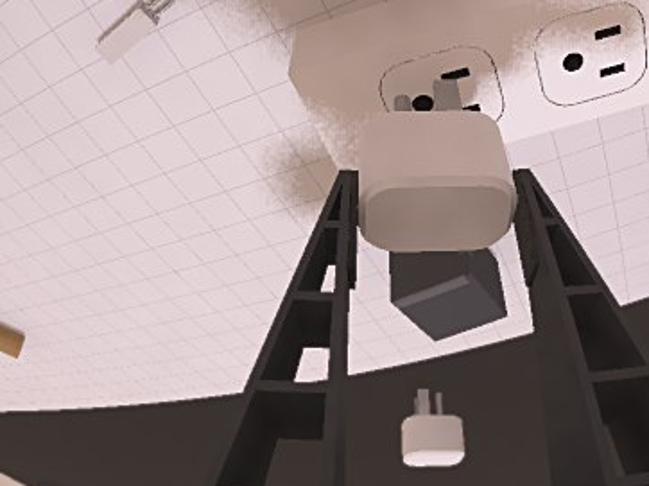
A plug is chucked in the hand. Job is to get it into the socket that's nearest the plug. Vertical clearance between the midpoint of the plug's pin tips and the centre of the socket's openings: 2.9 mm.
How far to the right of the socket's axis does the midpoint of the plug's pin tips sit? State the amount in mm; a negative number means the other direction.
-5.4
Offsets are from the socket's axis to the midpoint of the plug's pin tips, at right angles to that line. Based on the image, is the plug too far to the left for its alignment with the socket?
Yes
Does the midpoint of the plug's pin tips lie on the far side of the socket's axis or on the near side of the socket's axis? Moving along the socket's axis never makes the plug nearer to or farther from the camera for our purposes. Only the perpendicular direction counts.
near side
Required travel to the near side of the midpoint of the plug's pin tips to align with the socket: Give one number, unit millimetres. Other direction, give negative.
-2.3
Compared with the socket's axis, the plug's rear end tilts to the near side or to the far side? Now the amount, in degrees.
0.0°
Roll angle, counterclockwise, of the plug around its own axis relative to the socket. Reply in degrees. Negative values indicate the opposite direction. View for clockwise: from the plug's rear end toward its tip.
-19.0
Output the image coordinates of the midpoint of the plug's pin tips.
(423, 100)
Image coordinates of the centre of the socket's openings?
(443, 98)
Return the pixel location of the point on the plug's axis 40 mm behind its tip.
(436, 208)
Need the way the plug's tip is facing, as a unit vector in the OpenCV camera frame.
[-0.01, -0.62, 0.78]
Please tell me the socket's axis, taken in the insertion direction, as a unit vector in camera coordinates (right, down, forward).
[-0.01, -0.62, 0.78]
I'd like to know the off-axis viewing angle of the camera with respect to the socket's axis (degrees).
36.1°
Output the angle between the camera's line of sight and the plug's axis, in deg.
36.1°
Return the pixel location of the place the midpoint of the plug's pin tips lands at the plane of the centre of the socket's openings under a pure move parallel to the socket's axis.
(423, 94)
